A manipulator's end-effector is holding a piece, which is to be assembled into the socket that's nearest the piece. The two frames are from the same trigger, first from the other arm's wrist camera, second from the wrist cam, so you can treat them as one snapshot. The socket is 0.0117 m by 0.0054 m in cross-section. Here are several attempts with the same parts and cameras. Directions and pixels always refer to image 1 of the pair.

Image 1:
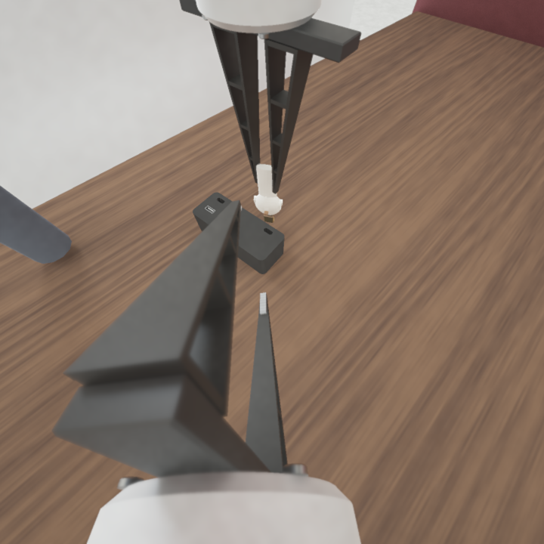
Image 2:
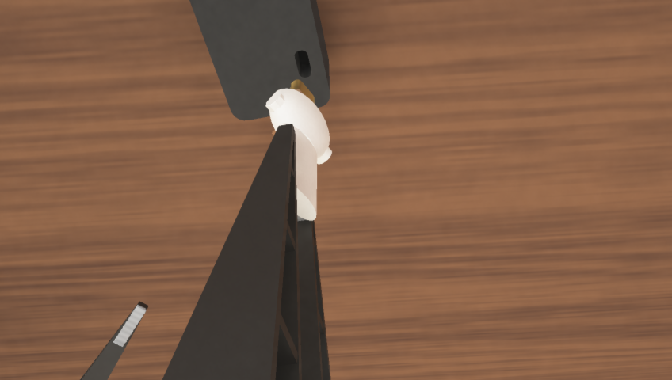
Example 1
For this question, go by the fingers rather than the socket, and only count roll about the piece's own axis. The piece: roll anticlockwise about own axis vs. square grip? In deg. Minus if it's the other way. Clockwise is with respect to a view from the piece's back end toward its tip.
+25

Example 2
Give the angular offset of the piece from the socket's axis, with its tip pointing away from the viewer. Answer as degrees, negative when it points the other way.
-1

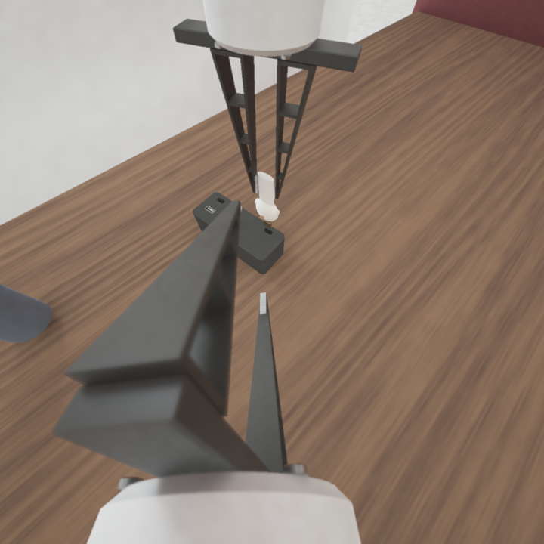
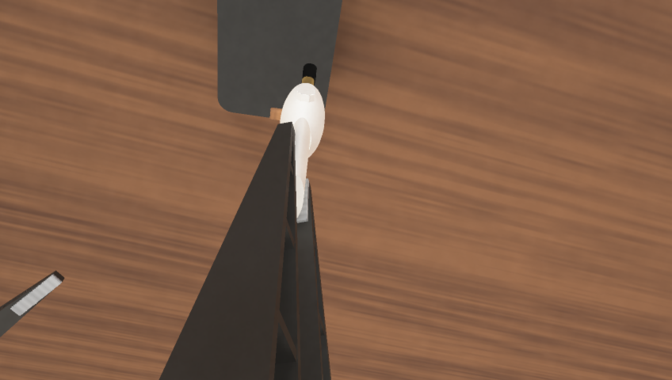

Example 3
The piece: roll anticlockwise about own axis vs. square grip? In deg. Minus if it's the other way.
-20

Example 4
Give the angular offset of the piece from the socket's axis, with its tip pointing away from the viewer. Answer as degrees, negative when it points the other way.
0

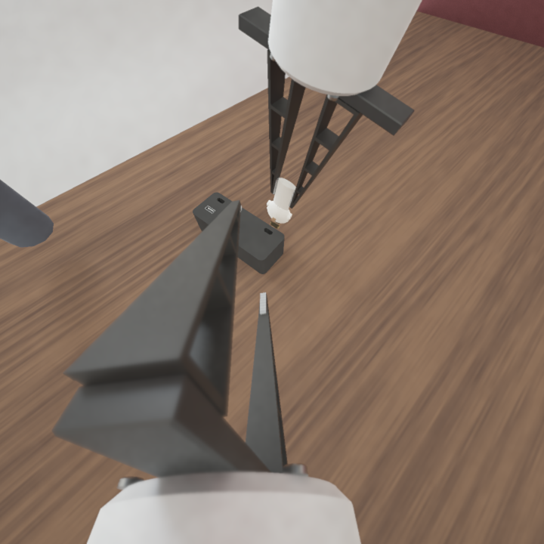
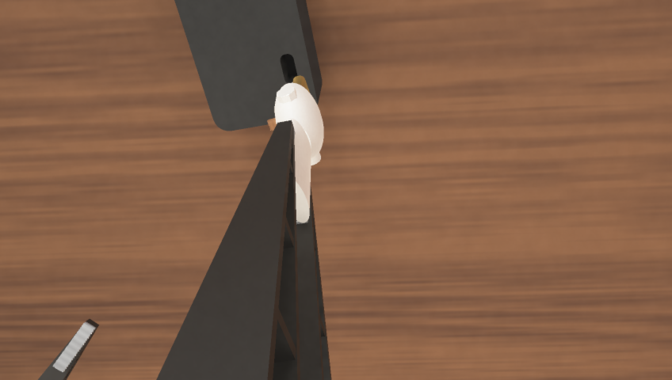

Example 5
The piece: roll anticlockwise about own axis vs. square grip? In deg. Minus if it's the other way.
+5

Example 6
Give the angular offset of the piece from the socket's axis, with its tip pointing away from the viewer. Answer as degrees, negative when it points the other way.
+6

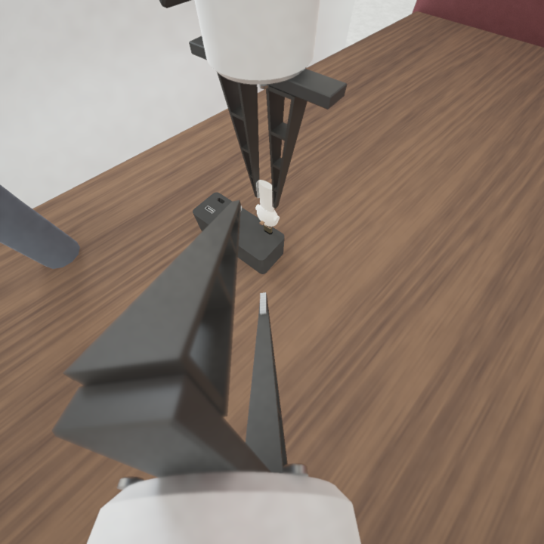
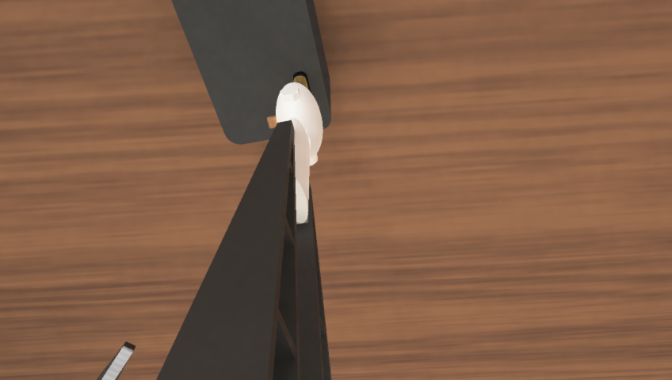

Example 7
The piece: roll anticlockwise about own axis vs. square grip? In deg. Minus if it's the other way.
0

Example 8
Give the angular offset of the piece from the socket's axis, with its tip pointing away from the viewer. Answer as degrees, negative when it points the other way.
0
